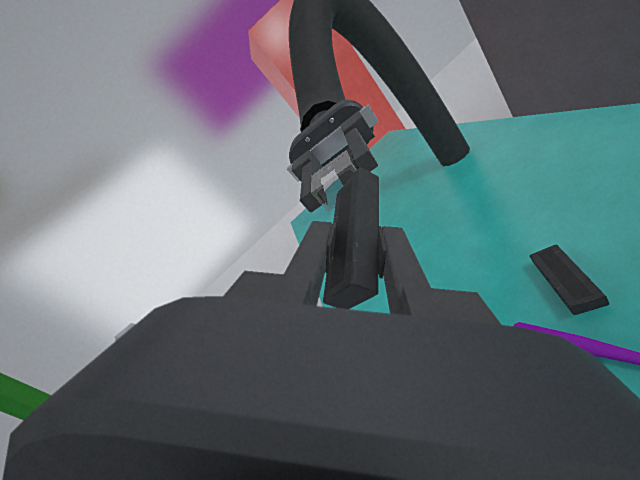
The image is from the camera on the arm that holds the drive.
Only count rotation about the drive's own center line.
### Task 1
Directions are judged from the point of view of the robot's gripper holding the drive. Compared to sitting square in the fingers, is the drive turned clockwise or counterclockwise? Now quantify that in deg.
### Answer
Clockwise, 30°
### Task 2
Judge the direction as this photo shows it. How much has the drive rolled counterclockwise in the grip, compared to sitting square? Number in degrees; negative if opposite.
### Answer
-30
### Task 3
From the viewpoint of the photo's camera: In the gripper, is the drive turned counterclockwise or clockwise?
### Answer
Clockwise
